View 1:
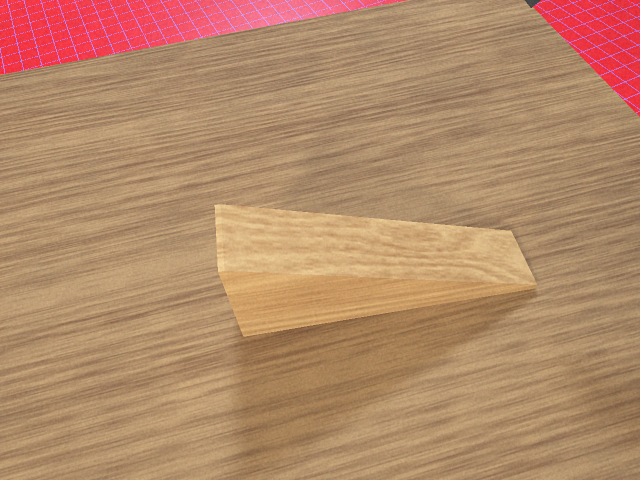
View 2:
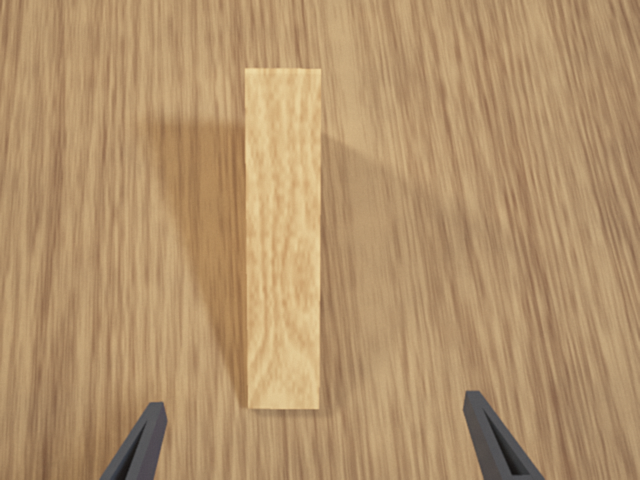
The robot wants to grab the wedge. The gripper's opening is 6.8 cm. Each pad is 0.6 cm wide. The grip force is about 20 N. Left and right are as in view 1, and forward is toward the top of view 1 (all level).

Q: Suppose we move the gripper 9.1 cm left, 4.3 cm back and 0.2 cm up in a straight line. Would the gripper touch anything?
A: No
